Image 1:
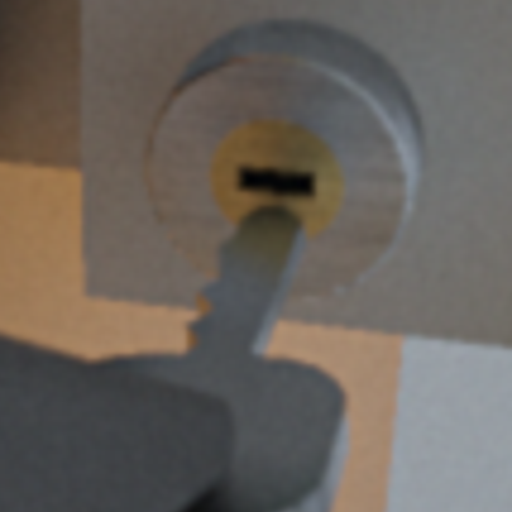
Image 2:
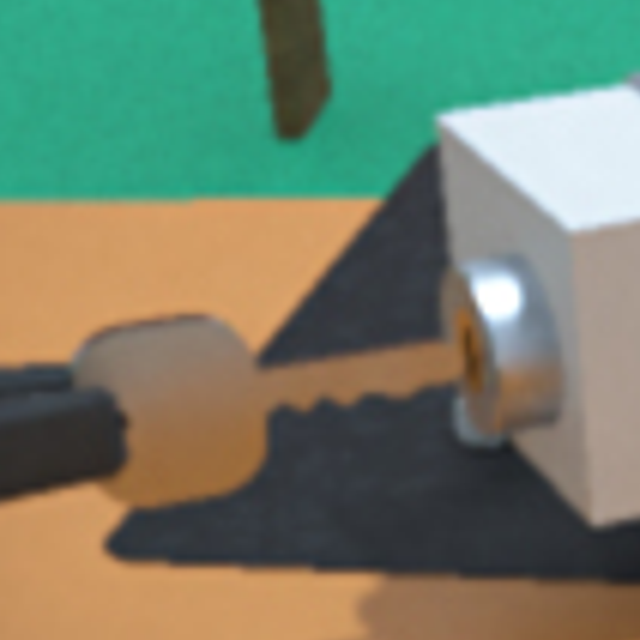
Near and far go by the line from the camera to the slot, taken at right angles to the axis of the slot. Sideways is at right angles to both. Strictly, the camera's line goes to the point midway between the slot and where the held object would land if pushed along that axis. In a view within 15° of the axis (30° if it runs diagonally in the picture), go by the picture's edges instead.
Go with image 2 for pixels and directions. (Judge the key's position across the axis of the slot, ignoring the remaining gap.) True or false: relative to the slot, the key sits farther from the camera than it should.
False
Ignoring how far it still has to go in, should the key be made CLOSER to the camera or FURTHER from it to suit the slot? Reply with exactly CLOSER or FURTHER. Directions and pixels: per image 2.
FURTHER
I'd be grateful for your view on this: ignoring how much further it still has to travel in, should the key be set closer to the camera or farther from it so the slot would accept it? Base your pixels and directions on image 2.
farther
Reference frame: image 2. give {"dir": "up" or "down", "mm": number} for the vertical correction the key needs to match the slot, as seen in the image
{"dir": "up", "mm": 1.1}
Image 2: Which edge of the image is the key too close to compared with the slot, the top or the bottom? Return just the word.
bottom
